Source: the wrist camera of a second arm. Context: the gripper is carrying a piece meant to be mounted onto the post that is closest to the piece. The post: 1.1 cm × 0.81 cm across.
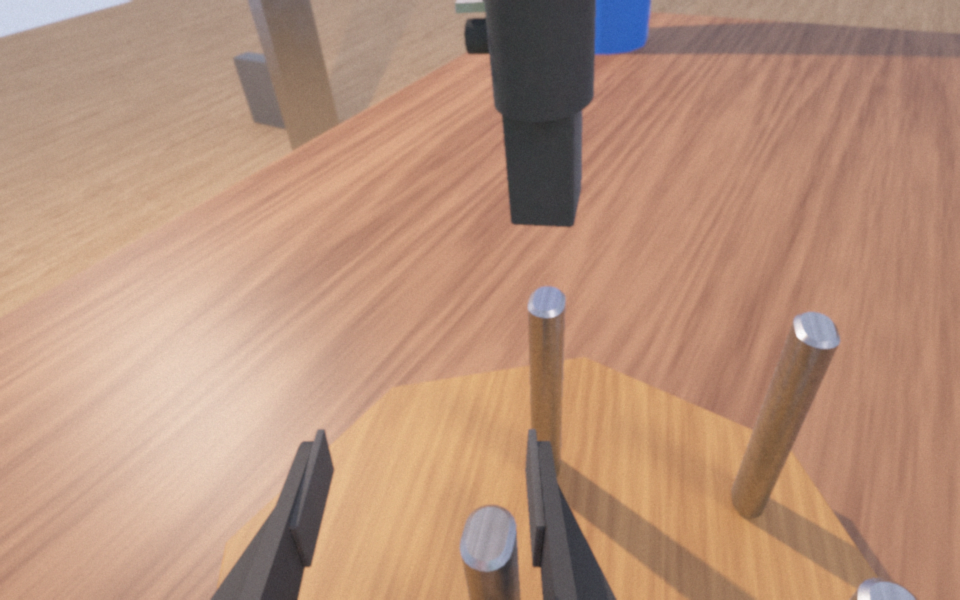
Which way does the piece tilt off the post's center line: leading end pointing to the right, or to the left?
right

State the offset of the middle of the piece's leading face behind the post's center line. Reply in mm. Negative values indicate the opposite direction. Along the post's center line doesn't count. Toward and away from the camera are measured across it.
0.0

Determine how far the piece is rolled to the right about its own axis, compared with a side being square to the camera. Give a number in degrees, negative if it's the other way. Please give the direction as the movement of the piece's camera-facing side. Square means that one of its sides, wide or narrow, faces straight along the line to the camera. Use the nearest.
-9.5

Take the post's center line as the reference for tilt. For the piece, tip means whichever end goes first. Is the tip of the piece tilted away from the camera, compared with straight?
Yes

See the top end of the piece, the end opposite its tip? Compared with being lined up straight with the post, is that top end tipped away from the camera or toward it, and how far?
Toward the camera, 2.1 degrees.

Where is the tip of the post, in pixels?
[546, 298]

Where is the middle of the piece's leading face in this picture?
[547, 205]

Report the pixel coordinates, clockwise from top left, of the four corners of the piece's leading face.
[523, 184], [582, 186], [573, 228], [510, 225]

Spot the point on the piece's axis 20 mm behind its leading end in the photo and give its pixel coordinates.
[543, 109]

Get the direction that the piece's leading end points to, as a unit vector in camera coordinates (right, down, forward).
[0.11, 0.74, 0.66]

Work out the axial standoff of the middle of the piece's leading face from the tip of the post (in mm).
24.2 mm

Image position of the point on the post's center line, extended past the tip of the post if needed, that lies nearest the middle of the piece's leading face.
[547, 205]

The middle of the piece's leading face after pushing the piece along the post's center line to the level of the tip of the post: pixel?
[547, 298]
